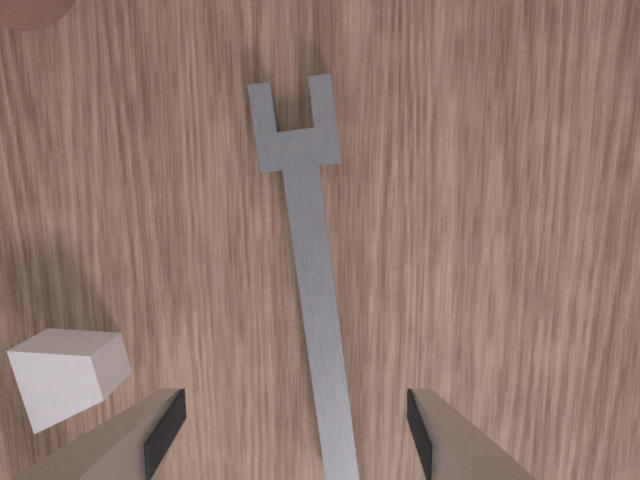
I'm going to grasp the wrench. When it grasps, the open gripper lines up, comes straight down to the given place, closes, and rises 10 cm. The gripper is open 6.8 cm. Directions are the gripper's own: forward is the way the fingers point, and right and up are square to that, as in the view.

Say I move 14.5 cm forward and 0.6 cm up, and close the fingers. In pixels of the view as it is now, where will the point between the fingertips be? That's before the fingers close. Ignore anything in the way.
(313, 275)

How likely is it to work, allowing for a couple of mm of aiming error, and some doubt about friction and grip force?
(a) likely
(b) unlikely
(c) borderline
a

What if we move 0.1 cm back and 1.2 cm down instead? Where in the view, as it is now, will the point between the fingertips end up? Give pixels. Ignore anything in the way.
(296, 442)

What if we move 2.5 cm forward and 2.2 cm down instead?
(301, 422)
